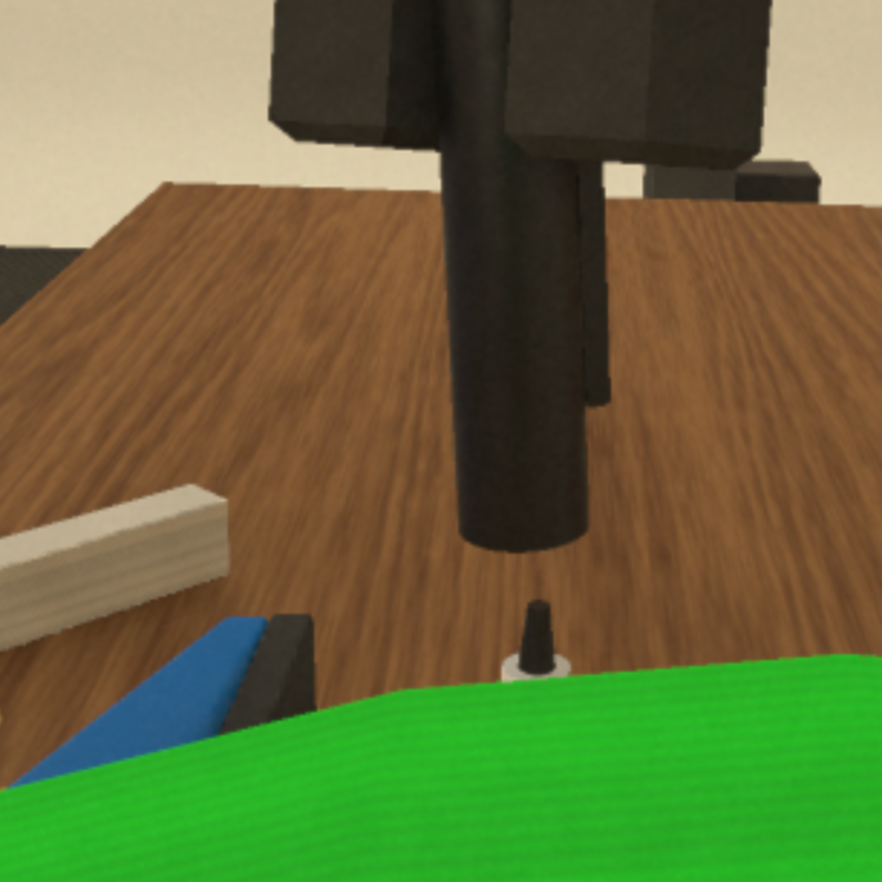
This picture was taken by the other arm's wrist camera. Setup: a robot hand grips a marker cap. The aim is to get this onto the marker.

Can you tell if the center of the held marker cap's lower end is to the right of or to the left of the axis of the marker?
Left

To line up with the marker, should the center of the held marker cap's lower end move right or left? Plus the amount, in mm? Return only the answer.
2 mm right

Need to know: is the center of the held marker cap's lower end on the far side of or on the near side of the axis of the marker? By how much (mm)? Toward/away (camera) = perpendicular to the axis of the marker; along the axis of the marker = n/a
1 mm to the far side

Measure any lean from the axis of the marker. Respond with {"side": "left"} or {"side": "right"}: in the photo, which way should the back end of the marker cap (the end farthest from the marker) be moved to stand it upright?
{"side": "right"}

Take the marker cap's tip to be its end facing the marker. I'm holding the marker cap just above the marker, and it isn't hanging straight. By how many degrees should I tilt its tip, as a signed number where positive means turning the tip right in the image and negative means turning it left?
-4°
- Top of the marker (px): (538, 604)
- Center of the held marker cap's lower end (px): (524, 529)
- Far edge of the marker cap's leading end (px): (525, 506)
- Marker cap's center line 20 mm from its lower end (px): (515, 326)
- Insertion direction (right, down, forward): [-0.04, 0.97, 0.24]
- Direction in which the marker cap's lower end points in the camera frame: [0.03, 0.98, 0.22]
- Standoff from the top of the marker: 7 mm
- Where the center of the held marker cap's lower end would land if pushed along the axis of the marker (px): (521, 601)
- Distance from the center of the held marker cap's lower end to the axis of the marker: 2 mm
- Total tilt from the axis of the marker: 4 deg
